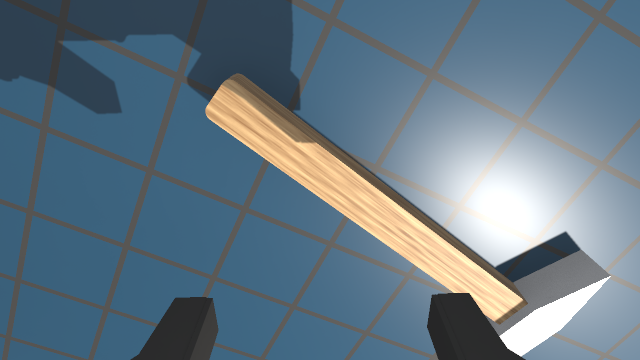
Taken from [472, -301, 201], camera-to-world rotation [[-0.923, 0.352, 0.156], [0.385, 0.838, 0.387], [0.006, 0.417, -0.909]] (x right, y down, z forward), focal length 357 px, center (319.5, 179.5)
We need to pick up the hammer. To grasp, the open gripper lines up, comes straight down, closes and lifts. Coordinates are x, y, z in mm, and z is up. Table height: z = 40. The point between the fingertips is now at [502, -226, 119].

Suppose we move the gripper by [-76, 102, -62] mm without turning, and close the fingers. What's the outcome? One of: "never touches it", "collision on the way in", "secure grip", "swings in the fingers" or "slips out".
secure grip

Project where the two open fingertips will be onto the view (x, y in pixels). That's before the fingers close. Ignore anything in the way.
[465, 316] and [584, 314]

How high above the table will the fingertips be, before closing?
17 mm

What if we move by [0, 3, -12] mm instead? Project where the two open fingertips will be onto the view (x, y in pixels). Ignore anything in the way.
[230, 293] and [421, 290]

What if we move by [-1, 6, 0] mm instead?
[229, 326] and [438, 323]

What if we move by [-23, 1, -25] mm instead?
[293, 243] and [472, 240]

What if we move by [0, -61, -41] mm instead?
[158, 97] and [346, 94]

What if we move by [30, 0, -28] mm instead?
[166, 281] and [332, 279]
